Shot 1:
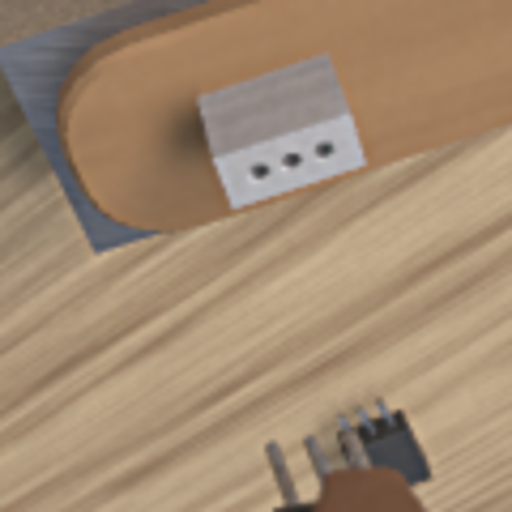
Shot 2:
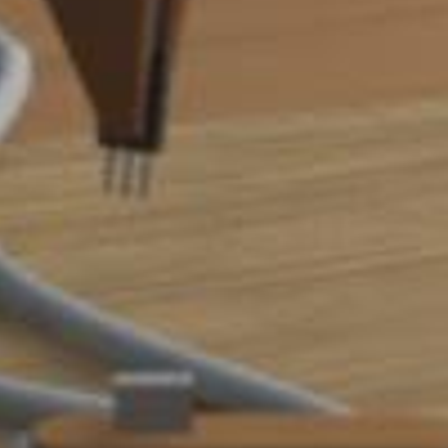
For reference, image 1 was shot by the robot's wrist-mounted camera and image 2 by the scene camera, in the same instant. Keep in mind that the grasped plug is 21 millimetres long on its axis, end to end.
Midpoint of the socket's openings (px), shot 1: (291, 162)
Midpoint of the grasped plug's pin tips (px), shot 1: (310, 440)
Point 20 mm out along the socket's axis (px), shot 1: (354, 361)
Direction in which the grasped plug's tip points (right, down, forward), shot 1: [-0.20, -0.60, 0.77]
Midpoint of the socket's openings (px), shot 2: (153, 377)
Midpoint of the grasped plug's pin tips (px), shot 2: (125, 196)
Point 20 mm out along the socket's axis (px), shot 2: (155, 234)
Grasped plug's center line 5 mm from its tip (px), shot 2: (128, 159)
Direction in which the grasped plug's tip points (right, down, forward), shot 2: [-0.11, 0.99, 0.13]
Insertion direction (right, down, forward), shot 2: [-0.03, 0.97, 0.22]
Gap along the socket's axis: 0.0252 m
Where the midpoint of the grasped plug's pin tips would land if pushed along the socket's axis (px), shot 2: (123, 377)
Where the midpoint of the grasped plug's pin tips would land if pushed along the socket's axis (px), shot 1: (238, 177)
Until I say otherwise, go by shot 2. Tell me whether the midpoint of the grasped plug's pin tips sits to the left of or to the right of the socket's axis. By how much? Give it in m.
0.0041 m left
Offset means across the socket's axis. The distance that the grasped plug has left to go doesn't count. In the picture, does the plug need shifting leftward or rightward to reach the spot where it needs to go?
It needs shifting rightward.
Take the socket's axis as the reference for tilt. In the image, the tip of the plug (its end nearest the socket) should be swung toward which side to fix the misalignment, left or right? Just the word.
right
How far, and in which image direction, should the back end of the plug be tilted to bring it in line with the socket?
5° to the left
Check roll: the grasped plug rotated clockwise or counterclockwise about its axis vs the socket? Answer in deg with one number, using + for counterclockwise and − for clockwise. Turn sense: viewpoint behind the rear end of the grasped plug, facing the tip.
-18
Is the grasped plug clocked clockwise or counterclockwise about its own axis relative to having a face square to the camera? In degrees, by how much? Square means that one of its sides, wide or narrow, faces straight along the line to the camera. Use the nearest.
Hard to tell from this view: somewhere between 43° clockwise and 4° counterclockwise. I'd look again from closer, or from another side.
